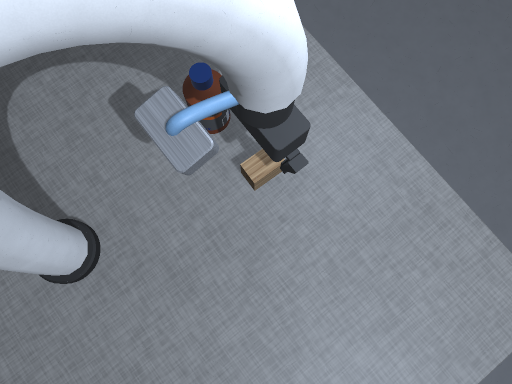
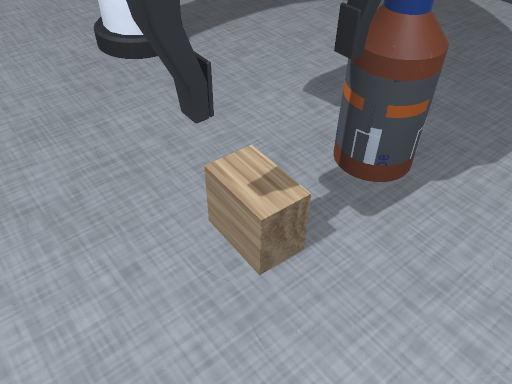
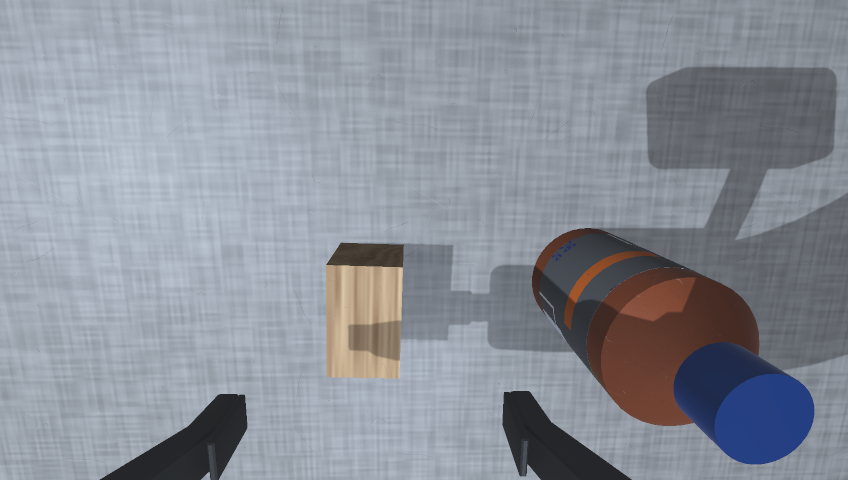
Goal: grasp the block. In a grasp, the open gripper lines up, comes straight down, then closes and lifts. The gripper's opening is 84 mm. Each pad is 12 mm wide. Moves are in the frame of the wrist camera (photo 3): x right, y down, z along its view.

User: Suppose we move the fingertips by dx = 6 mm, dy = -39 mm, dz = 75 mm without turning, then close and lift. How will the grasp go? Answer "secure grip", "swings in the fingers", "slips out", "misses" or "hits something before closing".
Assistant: secure grip
